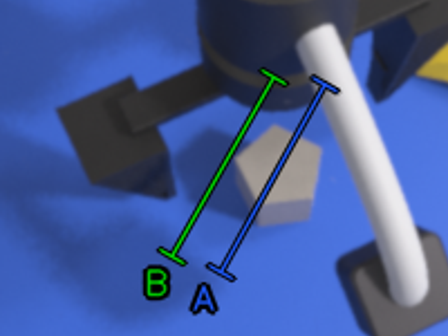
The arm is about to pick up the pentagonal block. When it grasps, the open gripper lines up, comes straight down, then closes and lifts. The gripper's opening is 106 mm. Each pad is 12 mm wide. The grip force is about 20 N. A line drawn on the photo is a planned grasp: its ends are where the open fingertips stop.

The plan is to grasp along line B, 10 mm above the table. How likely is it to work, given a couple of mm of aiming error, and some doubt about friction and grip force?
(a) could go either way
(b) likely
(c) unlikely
c
